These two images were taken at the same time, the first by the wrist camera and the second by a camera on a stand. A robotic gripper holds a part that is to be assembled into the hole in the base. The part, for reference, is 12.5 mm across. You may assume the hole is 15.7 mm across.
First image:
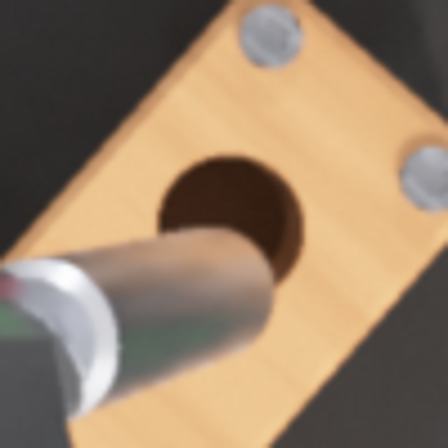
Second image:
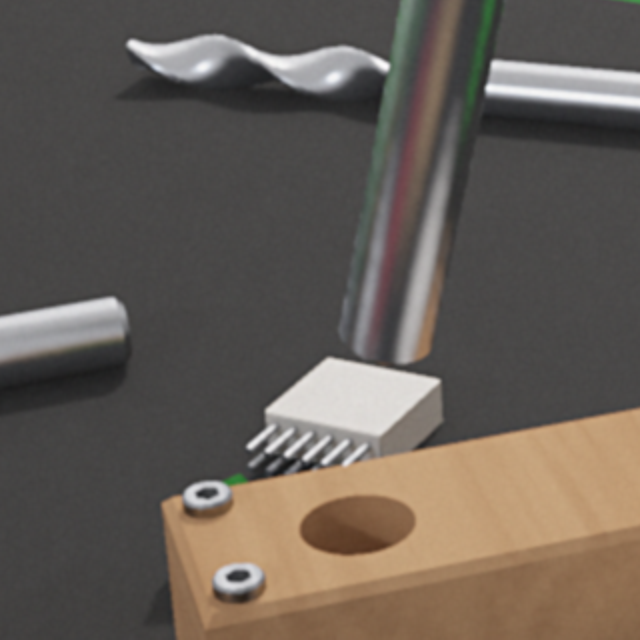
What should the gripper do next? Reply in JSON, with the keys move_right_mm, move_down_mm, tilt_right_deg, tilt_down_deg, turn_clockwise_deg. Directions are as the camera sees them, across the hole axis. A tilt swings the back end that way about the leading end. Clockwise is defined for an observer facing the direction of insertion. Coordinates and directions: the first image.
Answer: {"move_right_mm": 2.7, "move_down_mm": -5.2, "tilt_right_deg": 15, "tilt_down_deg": -1, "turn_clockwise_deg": 0}
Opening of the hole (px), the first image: (230, 229)
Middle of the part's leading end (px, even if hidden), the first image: (213, 292)
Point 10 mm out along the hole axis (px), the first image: (234, 232)
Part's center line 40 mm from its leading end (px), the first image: (101, 324)
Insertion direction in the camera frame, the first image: [0.05, 0.09, 1.00]
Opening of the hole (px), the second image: (357, 524)
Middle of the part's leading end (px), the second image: (384, 343)
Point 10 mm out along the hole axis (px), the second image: (352, 459)
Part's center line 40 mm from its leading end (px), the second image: (436, 82)
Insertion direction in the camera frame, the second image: [0.00, 0.92, 0.40]
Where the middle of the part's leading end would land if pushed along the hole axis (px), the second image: (396, 511)
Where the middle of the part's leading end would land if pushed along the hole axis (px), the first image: (204, 278)
